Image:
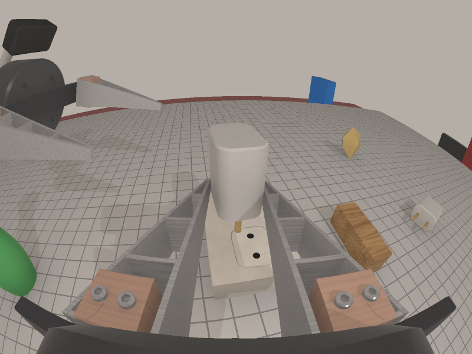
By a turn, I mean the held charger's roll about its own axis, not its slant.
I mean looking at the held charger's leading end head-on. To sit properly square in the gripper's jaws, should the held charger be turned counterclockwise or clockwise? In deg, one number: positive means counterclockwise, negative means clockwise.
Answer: 15
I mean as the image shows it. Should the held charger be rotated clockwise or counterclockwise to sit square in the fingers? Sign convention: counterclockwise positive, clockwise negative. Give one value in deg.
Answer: -15
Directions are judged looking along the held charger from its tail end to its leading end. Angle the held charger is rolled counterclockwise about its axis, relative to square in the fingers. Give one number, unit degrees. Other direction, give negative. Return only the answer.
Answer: 15
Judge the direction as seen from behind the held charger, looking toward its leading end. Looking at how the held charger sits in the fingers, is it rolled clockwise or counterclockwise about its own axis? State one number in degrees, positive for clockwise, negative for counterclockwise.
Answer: -15
